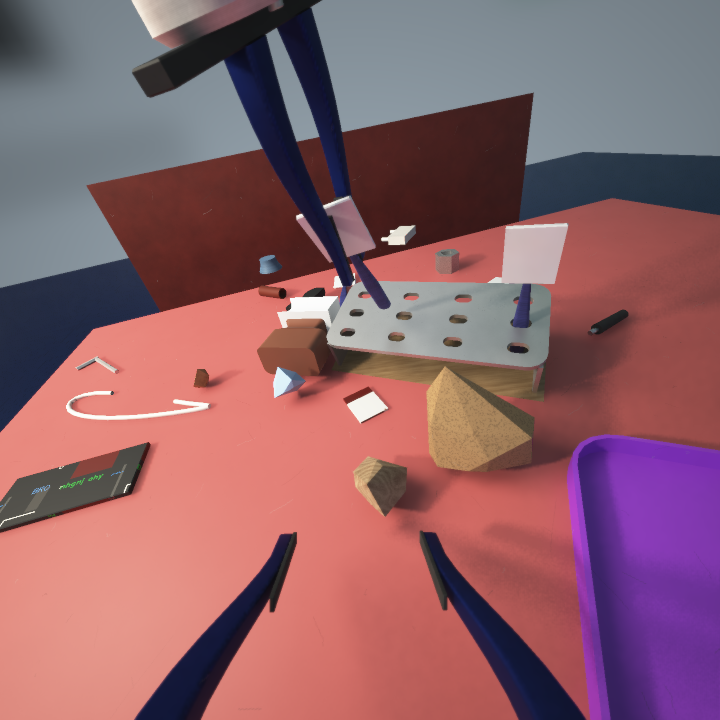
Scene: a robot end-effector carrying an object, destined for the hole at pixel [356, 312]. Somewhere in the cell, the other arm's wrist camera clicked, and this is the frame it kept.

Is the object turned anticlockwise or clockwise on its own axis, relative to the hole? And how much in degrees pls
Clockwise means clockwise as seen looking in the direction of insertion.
Hard to tell from this view: somewhere between 3° anticlockwise and 34° anticlockwise. I'd look again from closer, or from another side.

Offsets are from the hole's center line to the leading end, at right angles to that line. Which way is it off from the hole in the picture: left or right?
Right

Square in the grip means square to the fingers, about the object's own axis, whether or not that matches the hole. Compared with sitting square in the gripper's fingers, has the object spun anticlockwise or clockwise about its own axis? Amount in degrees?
Can't tell exactly from this view: somewhere between 7° clockwise and 23° anticlockwise. A closer look or another angle would help.

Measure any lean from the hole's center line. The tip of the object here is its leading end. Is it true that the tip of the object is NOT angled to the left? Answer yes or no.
yes

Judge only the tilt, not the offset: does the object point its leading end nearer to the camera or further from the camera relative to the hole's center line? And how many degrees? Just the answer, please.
further, 17°

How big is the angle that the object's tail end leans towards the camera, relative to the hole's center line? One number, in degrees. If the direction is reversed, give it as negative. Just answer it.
17

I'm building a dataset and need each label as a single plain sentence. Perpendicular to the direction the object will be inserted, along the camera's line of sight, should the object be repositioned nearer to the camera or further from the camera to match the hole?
It should be repositioned further from the camera.

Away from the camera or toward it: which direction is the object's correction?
Away from the camera.

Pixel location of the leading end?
(386, 307)

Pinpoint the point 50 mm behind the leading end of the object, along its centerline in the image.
(364, 273)

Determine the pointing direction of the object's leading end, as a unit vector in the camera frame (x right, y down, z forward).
[0.35, 0.30, 0.89]

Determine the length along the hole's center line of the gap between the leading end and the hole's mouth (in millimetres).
15 mm

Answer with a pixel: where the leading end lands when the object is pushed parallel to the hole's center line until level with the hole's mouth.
(389, 320)
